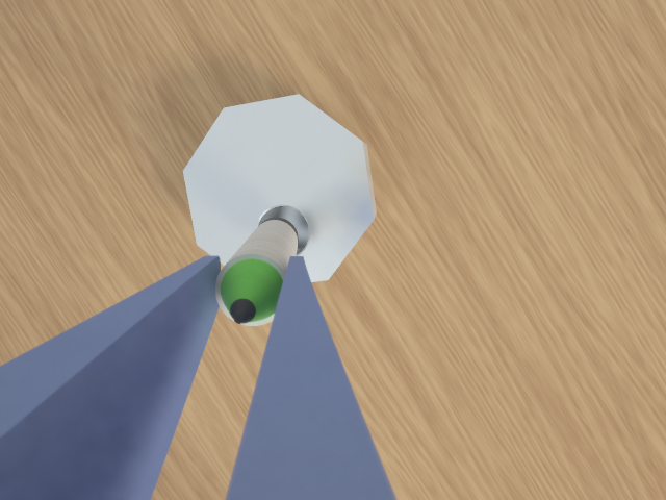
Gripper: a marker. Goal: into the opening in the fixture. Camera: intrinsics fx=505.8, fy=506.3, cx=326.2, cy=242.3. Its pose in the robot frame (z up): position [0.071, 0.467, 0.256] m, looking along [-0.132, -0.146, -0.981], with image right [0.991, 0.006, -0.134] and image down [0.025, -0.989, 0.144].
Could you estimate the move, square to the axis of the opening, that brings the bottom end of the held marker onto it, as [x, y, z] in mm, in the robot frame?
[-0.2, 0.9, 0.0]

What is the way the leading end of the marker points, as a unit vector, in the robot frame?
[-0.16, 0.01, -0.99]

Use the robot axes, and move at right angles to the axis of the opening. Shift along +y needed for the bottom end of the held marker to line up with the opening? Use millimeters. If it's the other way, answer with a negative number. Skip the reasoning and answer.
1

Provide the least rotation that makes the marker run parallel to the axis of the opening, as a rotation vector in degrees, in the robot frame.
[0, -9, 0]
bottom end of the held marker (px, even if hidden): (276, 238)
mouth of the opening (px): (282, 232)
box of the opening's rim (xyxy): [257, 206, 308, 258]
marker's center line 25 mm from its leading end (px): (272, 248)
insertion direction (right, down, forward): [0.13, -0.14, 0.98]
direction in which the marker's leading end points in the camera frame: [-0.03, -0.15, 0.99]

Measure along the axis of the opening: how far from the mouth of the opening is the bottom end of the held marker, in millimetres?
Unclear from nearly end-on: probably 2 to 26 mm. A look from the side would settle it.
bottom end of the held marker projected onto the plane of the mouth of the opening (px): (283, 234)
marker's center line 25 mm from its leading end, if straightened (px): (261, 247)
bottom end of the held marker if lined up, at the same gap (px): (276, 236)
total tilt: 9 degrees
